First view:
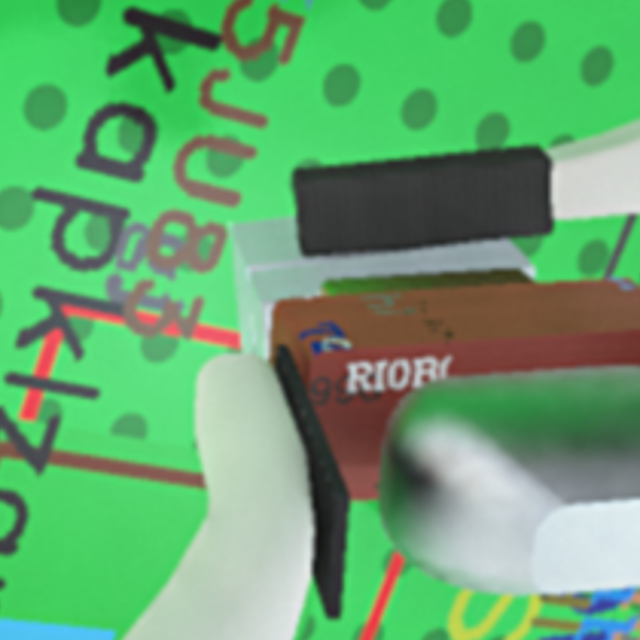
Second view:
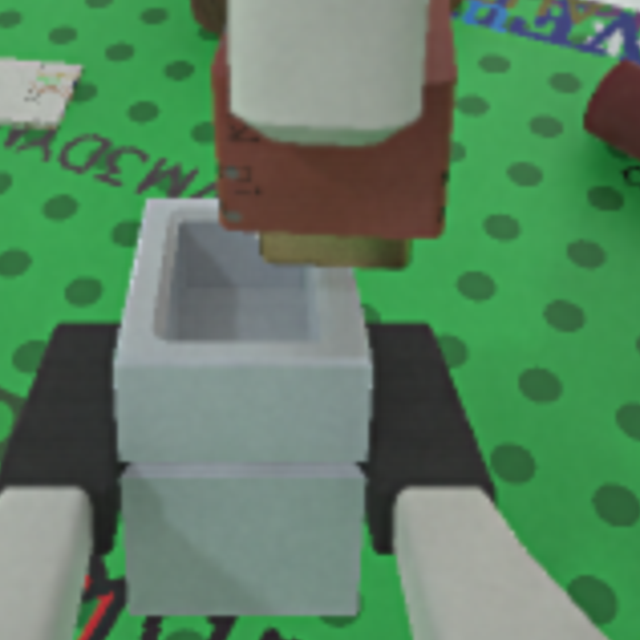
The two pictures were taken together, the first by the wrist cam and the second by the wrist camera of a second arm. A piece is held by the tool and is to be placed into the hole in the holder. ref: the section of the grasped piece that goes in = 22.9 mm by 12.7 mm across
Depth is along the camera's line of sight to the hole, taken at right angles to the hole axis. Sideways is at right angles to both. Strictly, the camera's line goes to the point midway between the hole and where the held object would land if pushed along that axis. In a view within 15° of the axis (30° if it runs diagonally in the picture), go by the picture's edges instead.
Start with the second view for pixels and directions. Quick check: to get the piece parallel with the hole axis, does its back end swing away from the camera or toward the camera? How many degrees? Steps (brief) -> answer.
If it were straight, the piece would be seen about 65° from end-on
It's seen about 57° from end-on
Its back end leans 65 - 57 = 8° toward the camera, so its tip points away from the camera
So: 8° away
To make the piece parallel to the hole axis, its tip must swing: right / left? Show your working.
Tip at (340, 196)
10 mm back along its center line: (341, 100)
If it were straight, that would be at (344, 93)
The difference has a component of 3.4 px left
At about 11.44 px/mm, that's 3.4 / 11.44 = 0.3 mm
Its back end leans asin(0.3 / 10) = 2° that way, so its tip points right
So: Left
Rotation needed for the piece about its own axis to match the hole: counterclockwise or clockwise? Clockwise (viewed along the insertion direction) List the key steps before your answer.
Across its tip, its midline runs from (275, 193) to (406, 198)
Matched to the hole, that would run from (275, 198) to (405, 194)
So it's rolled about 7° clockwise
So: Counterclockwise
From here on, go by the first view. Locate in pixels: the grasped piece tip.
(414, 324)
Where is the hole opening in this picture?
(402, 369)
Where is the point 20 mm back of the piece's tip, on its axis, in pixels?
(495, 408)
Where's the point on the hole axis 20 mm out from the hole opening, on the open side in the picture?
(449, 450)
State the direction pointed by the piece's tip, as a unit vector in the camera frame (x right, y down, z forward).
[-0.13, -0.35, 0.93]
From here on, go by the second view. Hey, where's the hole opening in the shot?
(243, 266)
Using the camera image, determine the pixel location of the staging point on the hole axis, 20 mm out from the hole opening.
(243, 66)
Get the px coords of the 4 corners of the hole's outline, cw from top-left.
(178, 211), (307, 211), (323, 336), (162, 336)
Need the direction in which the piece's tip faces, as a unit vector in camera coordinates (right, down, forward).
[0.04, 0.85, 0.53]
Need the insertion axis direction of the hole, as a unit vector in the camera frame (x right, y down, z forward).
[0.00, 0.91, 0.41]
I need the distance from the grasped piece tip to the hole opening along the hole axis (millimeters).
7.5
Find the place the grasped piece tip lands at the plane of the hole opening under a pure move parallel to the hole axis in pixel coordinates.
(337, 266)
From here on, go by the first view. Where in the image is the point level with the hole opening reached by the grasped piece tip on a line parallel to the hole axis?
(398, 298)
